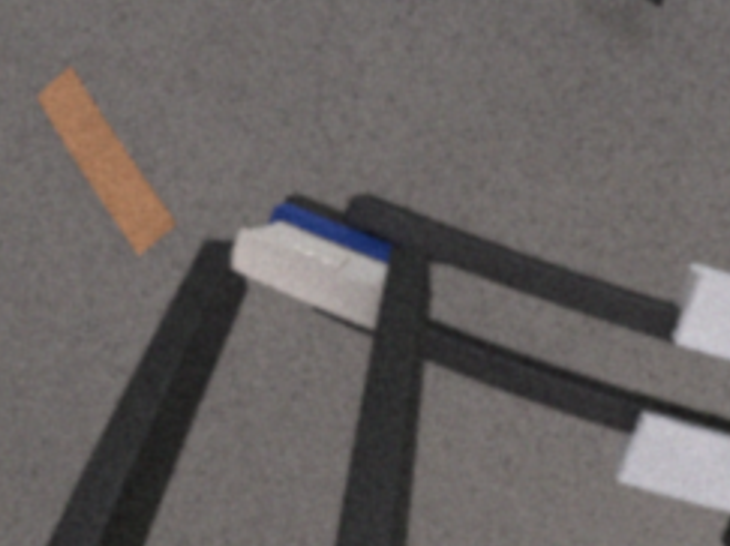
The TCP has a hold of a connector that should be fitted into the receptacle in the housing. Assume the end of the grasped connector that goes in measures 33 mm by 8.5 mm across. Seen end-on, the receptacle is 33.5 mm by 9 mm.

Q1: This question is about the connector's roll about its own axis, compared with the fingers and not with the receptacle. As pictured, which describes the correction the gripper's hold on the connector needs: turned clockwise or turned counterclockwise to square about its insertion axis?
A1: It needs to be turned counterclockwise.
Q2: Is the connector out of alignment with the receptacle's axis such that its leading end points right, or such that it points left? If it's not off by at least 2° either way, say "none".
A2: none
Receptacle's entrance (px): (336,262)
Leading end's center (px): (335,262)
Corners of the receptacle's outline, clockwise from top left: (280,219), (406,271), (394,304), (268,252)
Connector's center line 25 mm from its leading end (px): (310,279)
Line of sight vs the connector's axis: 15°
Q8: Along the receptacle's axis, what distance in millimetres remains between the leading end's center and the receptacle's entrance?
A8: Unclear from nearly end-on: probably 0 to 13 mm. A look from the side would settle it.
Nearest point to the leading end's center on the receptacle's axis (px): (335,262)
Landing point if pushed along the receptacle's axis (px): (336,261)
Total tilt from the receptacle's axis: 0°
